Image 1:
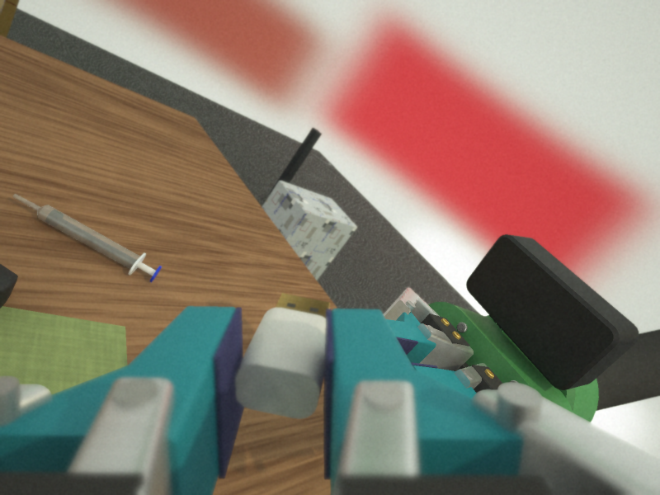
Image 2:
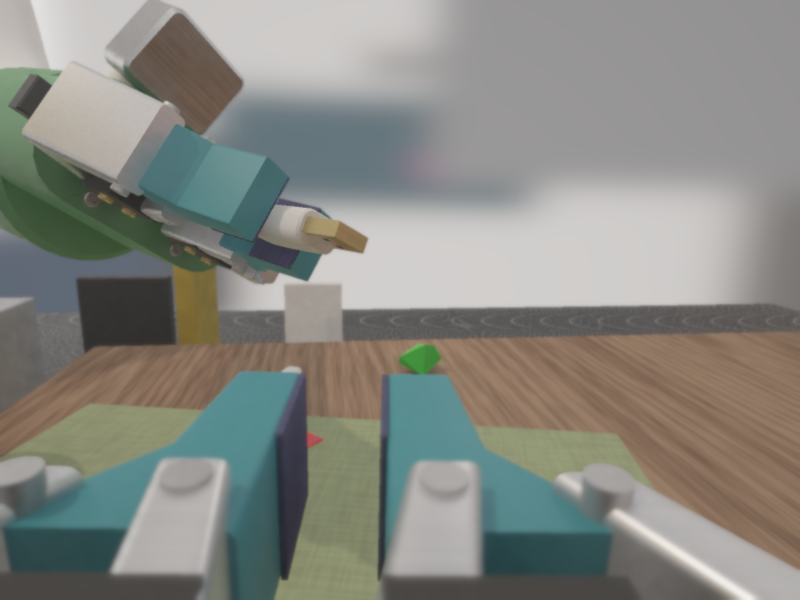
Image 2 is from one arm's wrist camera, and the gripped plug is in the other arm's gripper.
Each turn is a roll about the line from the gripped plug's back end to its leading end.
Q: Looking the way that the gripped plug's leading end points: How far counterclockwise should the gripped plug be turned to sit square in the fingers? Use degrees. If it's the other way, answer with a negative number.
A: 8
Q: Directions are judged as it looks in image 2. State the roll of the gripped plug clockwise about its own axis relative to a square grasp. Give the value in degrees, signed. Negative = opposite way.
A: -8
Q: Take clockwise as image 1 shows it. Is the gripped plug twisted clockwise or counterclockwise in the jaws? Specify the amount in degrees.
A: 8° clockwise
